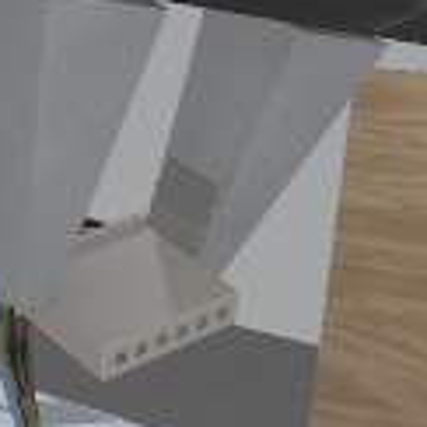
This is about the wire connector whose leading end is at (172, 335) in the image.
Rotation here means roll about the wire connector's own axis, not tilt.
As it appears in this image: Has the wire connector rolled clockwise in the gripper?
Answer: No
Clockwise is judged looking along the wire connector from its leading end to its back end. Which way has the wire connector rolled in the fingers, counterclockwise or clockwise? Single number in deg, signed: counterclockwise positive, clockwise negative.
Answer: +21.6
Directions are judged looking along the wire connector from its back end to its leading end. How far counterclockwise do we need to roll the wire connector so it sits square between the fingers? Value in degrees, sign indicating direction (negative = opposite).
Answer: +21.6
